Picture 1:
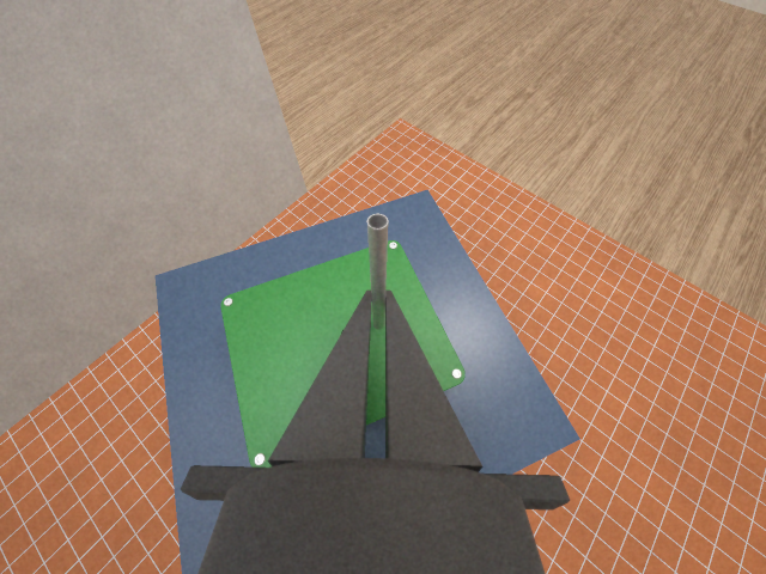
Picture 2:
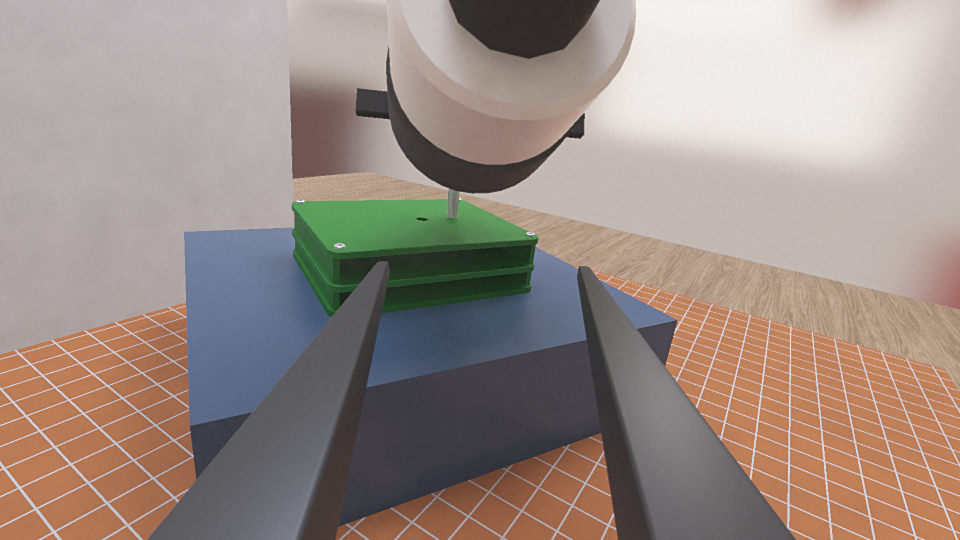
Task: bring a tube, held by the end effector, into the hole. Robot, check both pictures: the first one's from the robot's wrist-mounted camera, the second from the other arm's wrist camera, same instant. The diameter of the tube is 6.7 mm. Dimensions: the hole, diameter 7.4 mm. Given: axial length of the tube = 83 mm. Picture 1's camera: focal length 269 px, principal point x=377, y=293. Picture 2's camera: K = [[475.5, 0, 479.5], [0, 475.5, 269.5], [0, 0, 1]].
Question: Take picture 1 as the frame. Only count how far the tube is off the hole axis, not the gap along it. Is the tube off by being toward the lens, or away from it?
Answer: Away from the lens, 2.3 mm.
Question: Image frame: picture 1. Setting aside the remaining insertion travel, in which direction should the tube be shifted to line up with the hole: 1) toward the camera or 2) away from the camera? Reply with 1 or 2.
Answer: 1
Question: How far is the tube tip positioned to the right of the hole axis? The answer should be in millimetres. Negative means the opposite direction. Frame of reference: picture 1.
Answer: +19.1
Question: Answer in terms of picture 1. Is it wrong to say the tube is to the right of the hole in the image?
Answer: No
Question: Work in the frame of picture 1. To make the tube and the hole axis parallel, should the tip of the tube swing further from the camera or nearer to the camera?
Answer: further
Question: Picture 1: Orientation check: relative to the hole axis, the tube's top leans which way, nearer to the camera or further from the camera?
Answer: further
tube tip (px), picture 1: x=379, y=324
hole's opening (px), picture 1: x=347, y=334
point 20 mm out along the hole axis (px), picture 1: x=343, y=324
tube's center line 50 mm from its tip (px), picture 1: x=378, y=277
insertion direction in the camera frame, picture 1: [0.00, 0.39, 0.92]
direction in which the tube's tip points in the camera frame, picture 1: [0.01, 0.49, 0.87]
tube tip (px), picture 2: x=452, y=217
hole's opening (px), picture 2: x=422, y=219
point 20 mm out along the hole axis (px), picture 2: x=424, y=185
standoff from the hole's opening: 0.8 mm
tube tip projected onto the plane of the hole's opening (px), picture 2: x=452, y=218
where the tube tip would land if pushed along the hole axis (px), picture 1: x=379, y=324
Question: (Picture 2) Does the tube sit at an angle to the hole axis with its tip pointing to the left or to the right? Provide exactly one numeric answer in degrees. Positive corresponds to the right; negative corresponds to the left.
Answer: +1
